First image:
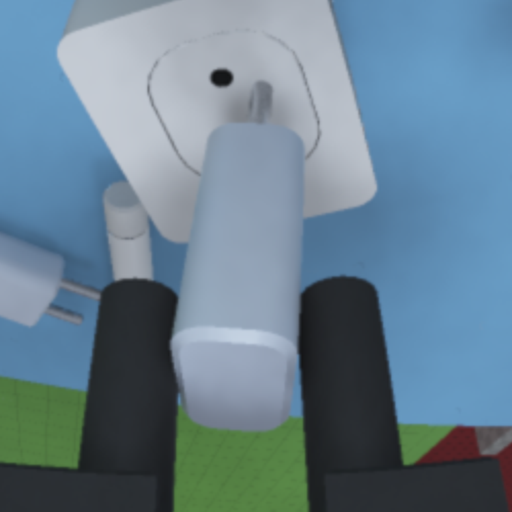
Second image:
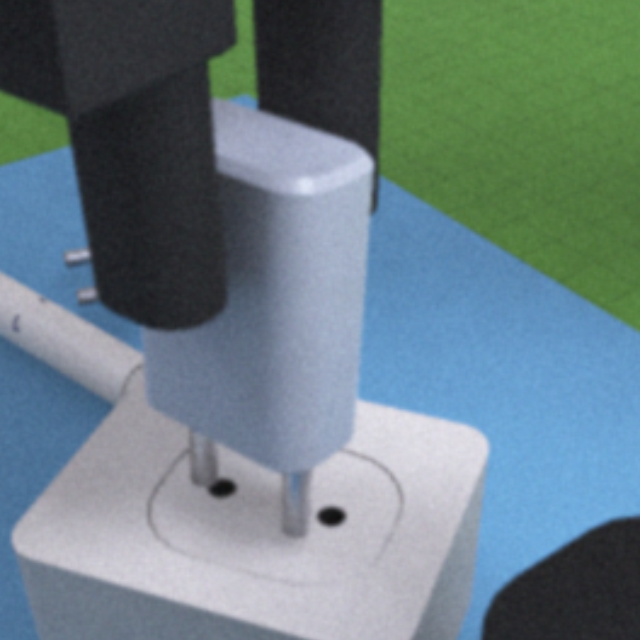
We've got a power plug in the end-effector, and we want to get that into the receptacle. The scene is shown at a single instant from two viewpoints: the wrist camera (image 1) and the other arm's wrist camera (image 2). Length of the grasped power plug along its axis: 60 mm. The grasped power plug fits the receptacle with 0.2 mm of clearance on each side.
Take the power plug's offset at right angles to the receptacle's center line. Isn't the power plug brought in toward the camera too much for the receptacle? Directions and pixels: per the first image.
No

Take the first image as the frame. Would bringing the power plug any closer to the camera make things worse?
No

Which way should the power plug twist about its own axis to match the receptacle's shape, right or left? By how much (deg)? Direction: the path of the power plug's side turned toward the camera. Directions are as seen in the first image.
Left, 17°

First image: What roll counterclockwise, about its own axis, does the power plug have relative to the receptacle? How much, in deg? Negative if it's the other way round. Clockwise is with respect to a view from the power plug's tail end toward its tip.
-17

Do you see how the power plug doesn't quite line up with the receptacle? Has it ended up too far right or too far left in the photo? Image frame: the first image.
It's ended up too far right.

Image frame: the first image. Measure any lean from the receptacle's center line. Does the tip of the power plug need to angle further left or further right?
Further left

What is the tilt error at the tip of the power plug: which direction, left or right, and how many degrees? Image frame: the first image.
Right, 6°

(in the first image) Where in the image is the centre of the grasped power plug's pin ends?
[261, 124]

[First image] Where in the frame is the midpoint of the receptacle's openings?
[236, 113]

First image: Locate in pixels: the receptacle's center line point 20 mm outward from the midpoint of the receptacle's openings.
[236, 182]

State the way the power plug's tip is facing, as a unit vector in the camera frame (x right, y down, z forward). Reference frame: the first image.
[0.09, -0.68, 0.73]

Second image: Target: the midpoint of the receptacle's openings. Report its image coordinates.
[276, 502]

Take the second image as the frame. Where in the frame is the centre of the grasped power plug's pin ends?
[249, 505]

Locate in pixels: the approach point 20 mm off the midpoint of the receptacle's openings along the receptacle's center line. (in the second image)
[271, 405]

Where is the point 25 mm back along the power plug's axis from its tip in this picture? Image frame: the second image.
[249, 371]

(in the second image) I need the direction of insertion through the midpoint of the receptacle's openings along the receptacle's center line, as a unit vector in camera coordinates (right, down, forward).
[-0.02, 0.76, 0.66]

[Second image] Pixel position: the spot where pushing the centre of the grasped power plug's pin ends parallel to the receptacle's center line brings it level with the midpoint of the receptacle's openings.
[249, 516]

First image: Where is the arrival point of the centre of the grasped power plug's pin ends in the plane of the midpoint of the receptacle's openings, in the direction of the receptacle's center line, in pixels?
[260, 117]
